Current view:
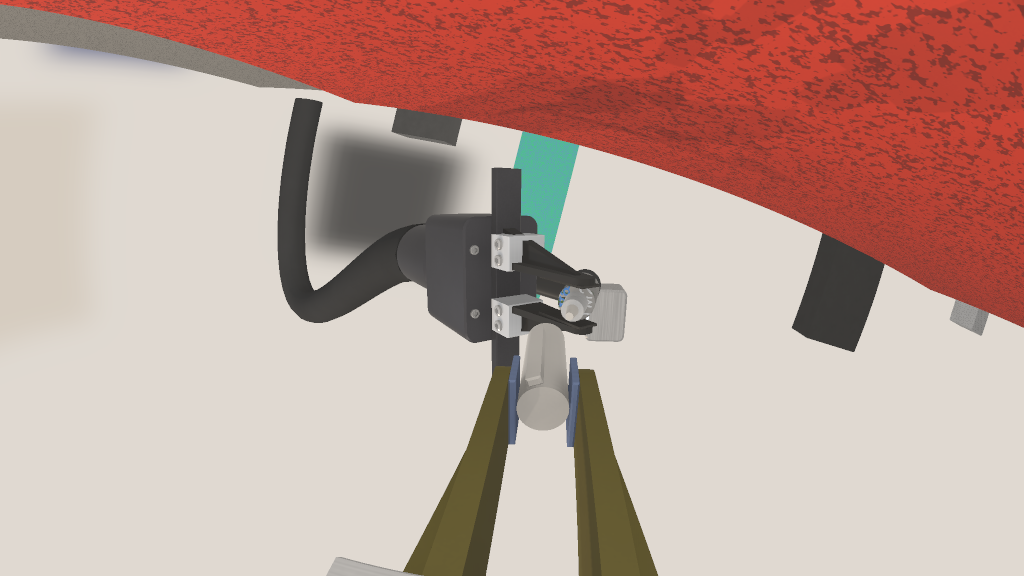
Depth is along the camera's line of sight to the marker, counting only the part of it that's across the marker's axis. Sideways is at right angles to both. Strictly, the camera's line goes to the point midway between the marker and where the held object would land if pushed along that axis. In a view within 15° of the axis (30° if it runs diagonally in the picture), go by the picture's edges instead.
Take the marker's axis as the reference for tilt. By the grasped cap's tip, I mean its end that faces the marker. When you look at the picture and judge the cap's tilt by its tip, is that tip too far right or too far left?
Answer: The tip is too far left.
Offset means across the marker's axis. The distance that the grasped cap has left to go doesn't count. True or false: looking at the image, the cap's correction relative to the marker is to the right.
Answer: True
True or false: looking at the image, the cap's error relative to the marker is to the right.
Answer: False
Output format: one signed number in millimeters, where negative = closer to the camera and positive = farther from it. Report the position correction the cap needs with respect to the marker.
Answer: -8.0
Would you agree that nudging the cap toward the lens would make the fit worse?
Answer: No
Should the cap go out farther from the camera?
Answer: No
